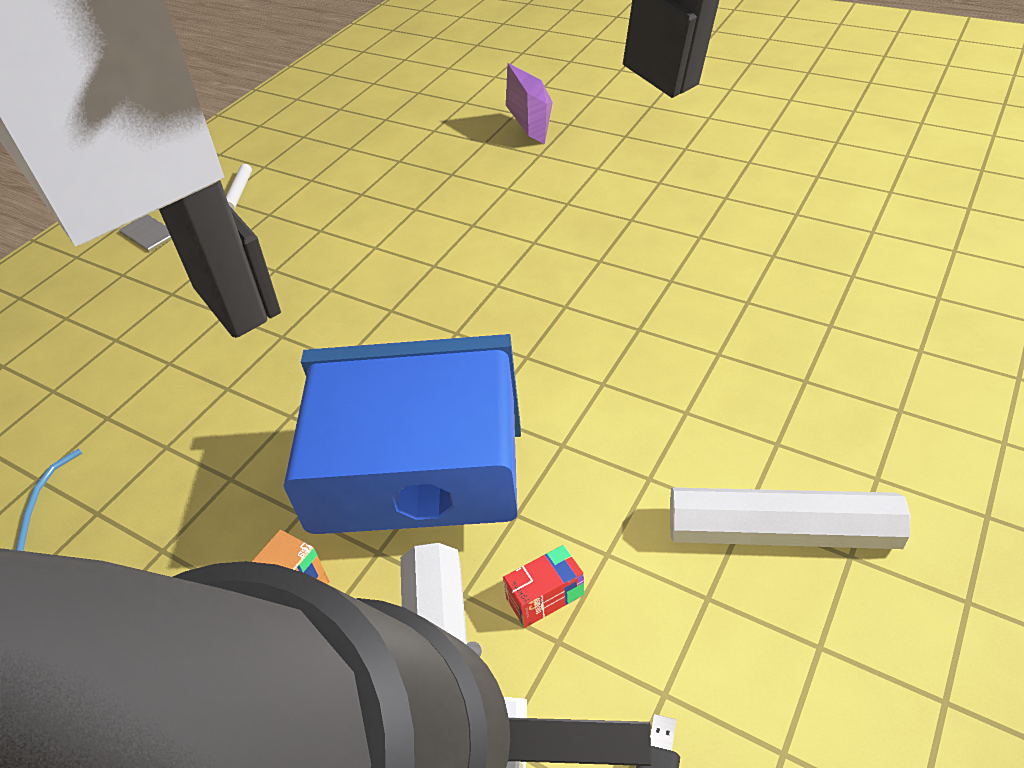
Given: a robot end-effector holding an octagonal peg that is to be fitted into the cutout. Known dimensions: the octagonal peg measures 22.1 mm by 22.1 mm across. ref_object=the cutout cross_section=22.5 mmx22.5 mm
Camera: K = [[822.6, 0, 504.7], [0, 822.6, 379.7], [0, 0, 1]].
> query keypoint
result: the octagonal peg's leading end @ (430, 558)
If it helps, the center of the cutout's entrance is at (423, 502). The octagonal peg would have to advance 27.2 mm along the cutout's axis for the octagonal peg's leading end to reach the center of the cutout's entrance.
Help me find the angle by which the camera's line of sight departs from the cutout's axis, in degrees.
55°

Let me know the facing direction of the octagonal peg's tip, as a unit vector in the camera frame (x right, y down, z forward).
[-0.11, -0.72, 0.68]

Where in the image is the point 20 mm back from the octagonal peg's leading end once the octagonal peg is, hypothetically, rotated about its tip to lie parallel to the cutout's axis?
(428, 606)

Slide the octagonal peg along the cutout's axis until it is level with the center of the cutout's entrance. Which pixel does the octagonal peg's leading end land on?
(433, 501)

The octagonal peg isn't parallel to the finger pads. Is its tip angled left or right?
Left

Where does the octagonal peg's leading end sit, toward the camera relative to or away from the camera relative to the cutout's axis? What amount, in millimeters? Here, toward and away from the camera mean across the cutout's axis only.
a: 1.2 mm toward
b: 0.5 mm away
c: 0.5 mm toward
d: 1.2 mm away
a

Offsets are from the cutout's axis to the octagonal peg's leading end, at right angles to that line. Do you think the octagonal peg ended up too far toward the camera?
Yes

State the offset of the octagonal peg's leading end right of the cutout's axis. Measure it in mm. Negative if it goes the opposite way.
4.1

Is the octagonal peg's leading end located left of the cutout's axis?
No

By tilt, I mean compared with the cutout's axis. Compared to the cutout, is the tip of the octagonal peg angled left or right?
Left.

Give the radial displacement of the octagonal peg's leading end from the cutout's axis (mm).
4.3 mm

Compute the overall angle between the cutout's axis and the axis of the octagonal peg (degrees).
5°
